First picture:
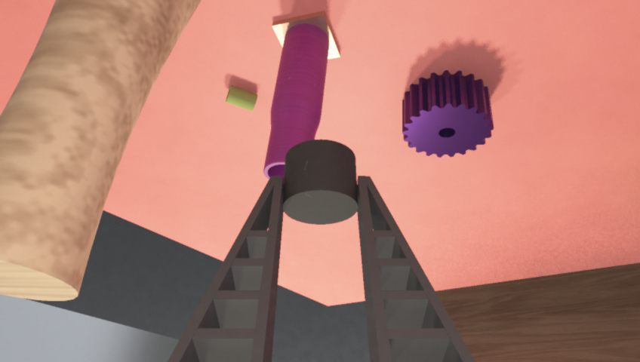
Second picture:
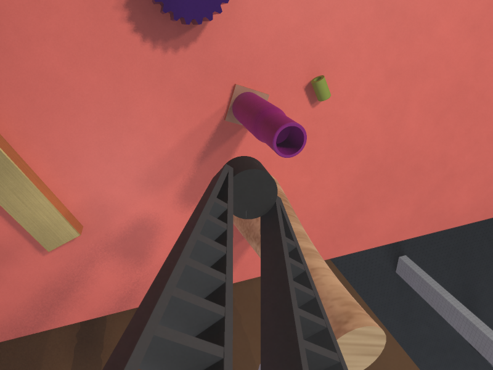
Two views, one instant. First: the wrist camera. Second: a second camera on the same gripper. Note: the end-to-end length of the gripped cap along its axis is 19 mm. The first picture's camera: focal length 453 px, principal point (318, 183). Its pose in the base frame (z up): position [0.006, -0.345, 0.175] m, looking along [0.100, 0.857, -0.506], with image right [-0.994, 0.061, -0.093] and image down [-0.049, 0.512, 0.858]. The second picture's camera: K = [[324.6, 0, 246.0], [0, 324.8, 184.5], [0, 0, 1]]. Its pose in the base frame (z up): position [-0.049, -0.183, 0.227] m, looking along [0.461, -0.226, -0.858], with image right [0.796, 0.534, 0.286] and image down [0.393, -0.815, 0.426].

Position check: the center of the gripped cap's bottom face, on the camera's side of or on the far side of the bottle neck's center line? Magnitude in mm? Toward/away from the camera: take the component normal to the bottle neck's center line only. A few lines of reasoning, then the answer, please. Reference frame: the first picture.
The first picture: leading end at (320, 159), bottle neck at (286, 174)
The second picture: leading end at (242, 179), bottle neck at (290, 140)
Let g be the gap along the axis, d the offset away from the first picture's camera, and s the offset to the right in the first picture
s ≈ 11.5 mm
In the first picture it looks -6.9 mm out along the axis: 0.86 g + 0.51 d - 0.02 s = -6.9
In the second picture it looks 28.5 mm across the axis (down is positive): -1.0 d - 0.08 s = 28.5
Solving: g = 9.7 mm, d = -29.4 mm
Answer: Camera's side, 29.4 mm

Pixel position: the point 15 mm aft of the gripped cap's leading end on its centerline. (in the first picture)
(320, 198)

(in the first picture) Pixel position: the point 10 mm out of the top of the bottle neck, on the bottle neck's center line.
(283, 196)

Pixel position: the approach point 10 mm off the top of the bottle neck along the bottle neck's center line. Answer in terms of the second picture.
(298, 147)

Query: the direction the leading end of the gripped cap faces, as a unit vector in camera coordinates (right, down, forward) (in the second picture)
[-0.22, -0.38, 0.90]

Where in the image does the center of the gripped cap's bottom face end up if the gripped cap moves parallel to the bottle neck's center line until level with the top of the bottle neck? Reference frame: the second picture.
(237, 171)

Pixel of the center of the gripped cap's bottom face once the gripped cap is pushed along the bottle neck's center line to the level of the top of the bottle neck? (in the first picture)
(322, 136)
